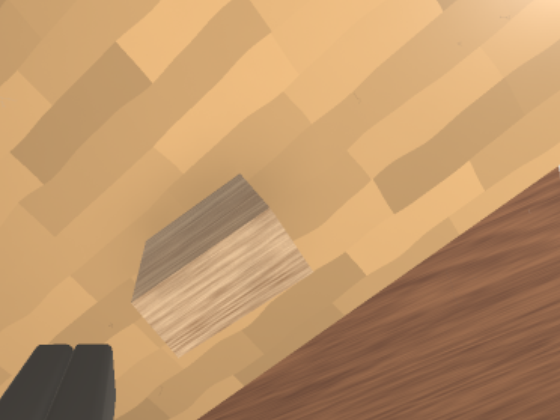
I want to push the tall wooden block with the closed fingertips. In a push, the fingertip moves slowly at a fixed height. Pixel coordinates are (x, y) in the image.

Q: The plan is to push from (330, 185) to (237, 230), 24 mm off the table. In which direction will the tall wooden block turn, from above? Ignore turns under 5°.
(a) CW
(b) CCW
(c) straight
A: c
